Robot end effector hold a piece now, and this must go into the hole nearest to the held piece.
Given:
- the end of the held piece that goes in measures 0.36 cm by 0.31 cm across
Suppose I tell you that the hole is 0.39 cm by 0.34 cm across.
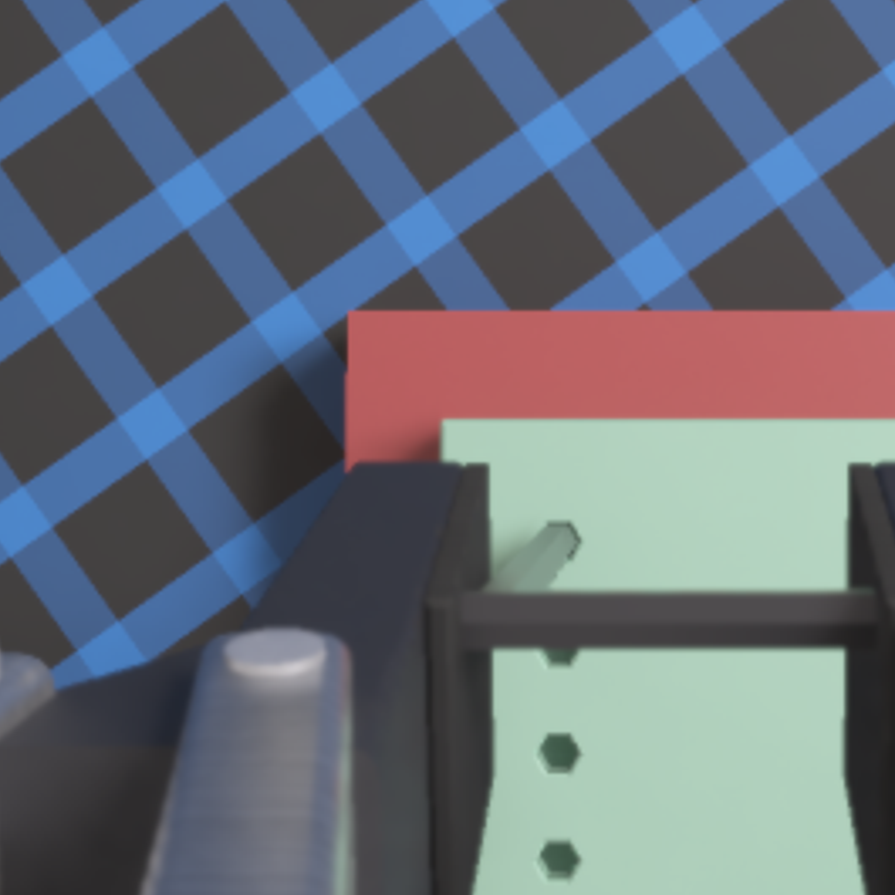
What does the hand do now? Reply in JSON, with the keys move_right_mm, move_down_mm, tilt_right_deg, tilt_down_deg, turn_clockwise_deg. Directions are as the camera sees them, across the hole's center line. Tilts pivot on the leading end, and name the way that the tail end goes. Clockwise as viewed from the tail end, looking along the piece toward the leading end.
{"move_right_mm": 0.0, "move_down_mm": 0.1, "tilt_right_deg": 0, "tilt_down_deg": 0, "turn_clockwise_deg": 0}
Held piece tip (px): (557, 541)
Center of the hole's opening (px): (558, 542)
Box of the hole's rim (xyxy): [537, 523, 578, 560]
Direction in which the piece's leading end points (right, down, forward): [0.00, 0.06, 1.00]
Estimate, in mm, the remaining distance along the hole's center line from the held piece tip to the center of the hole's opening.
Hard to tell when looking along the axis: about 0 to 14 mm. A side view would settle it.
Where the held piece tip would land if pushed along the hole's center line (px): (558, 540)
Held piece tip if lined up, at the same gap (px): (557, 543)
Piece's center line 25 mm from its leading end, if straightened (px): (541, 561)
